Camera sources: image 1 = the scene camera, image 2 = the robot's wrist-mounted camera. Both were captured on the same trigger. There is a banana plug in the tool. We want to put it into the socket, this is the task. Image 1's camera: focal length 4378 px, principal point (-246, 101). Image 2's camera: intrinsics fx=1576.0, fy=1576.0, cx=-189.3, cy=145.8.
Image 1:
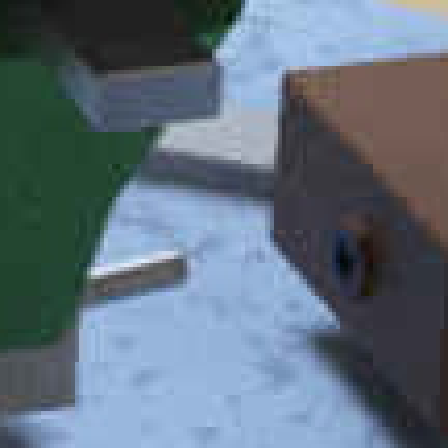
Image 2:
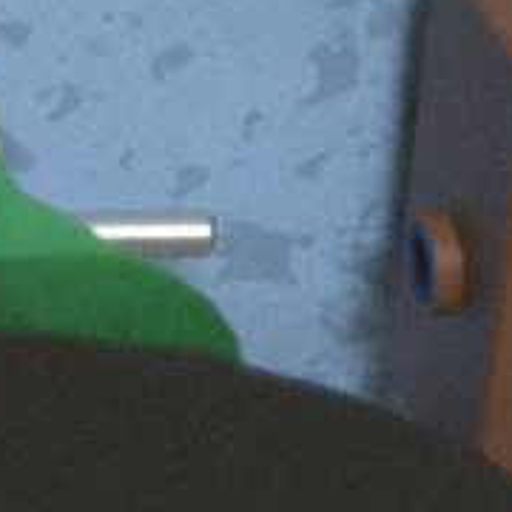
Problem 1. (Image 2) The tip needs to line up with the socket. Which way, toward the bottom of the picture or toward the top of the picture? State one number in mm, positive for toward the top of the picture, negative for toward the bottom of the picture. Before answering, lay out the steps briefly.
Tip at (215, 233), socket at (420, 263)
Gap along the axis ≈ 16.9 mm
Pushed straight in, it lands at (422, 216)
Its miss has a component of 47.2 px toward the top of the picture
Scale that way ≈ 12.06 px/mm
Offset = 47.2 / 12.06 = 3.9 mm
So: -3.9
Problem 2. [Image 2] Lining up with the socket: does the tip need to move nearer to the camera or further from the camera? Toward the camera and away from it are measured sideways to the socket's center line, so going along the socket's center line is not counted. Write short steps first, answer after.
Image 2: tip at (215, 233), socket at (420, 263)
Image 1: tip at (183, 266), socket at (344, 260)
Let g be the gap along the axis, d the offset away from image 2's camera, and s the offset downward in image 2
s ≈ -3.9 mm
In image 2 it looks 15.6 mm out along the axis: 0.96 g + 0.27 d = 15.6
In image 1 it looks -1.7 mm across the axis (down is positive): 0.99 d - 0.14 s = -1.7
Solving: g = 16.9 mm, d = -2.3 mm
So: further
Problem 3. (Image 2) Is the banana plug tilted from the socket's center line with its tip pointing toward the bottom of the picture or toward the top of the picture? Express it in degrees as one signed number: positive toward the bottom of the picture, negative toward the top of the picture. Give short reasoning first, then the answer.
Tip at (215, 233)
10 mm back along its center line: (94, 234)
If it were straight, that would be at (95, 243)
The difference has a component of 8.6 px toward the top of the picture
At about 11.87 px/mm, that's 8.6 / 11.87 = 0.7 mm
Its rear end leans asin(0.7 / 10) = 4° that way, so its tip points toward the bottom of the picture
So: 4
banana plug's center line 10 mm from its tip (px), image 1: (96, 288)
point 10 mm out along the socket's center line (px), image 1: (258, 272)
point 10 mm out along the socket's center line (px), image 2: (298, 273)
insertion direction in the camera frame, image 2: [0.99, -0.09, -0.08]
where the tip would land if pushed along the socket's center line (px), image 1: (327, 247)
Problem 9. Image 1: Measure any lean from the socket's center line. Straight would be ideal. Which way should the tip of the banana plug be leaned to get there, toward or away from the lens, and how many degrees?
Away from the lens, 3°
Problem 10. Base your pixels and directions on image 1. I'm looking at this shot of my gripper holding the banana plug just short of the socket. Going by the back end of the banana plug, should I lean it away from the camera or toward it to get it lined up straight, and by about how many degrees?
Toward the camera, 3°
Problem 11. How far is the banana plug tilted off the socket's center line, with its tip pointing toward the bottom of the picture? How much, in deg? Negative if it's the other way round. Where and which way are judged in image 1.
-6
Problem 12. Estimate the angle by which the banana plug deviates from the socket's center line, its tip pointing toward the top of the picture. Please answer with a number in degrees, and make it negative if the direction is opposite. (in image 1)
6
